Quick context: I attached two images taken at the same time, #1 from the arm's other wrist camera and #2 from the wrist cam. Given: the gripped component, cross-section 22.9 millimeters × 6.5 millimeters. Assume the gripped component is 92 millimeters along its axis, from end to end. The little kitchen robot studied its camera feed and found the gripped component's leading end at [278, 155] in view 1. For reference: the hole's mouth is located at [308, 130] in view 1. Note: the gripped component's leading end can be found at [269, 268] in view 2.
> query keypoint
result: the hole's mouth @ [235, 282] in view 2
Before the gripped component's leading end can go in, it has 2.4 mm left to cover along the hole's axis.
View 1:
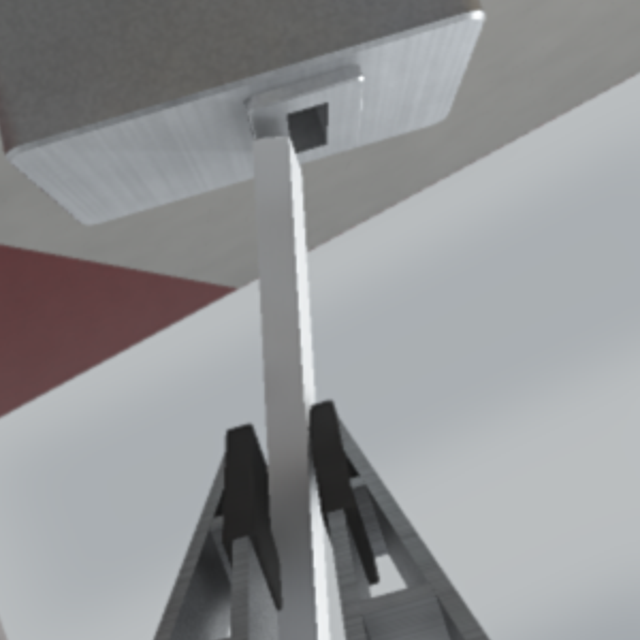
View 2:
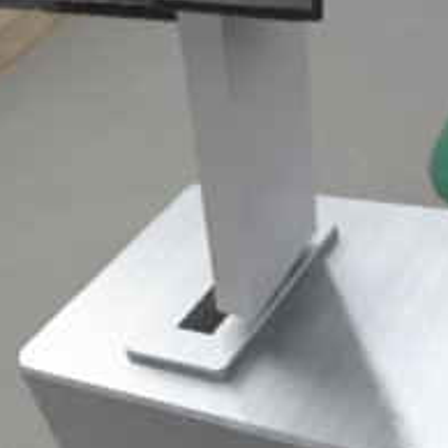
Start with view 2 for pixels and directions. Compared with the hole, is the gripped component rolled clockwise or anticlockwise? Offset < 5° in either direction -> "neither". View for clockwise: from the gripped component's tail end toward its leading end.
neither
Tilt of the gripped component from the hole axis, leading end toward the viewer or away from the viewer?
away
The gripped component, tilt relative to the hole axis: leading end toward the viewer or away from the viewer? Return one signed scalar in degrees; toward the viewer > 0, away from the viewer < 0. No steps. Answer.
-9
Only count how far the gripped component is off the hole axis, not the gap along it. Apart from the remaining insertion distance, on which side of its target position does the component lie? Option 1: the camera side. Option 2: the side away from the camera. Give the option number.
1
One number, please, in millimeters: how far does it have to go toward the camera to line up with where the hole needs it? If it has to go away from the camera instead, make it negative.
-3.4 mm
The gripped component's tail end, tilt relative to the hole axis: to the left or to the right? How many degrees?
10° right
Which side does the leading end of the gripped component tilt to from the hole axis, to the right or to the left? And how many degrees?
10° left
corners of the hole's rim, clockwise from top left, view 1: [286, 114], [328, 101], [327, 144], [291, 155]
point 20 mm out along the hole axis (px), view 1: [340, 230]
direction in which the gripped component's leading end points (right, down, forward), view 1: [-0.04, -0.97, 0.25]
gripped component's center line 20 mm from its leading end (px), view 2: [261, 172]
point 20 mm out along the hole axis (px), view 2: [199, 184]
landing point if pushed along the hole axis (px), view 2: [273, 280]
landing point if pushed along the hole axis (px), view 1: [274, 143]
